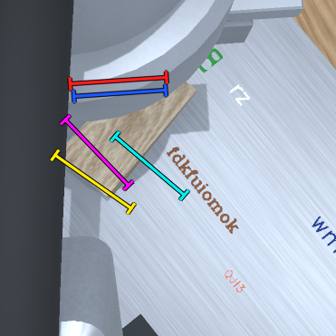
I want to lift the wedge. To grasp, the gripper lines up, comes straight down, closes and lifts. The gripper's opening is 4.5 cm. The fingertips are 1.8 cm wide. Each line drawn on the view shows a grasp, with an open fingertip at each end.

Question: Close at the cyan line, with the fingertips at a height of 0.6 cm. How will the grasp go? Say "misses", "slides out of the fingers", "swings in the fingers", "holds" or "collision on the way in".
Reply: collision on the way in
